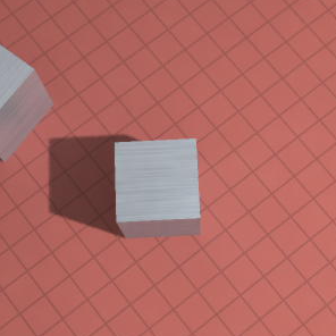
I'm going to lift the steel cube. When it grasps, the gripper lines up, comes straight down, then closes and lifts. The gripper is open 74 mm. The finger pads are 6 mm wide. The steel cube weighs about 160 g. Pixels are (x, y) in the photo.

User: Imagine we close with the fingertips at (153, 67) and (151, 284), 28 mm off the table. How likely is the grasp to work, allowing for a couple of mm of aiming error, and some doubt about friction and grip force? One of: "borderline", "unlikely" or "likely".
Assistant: borderline
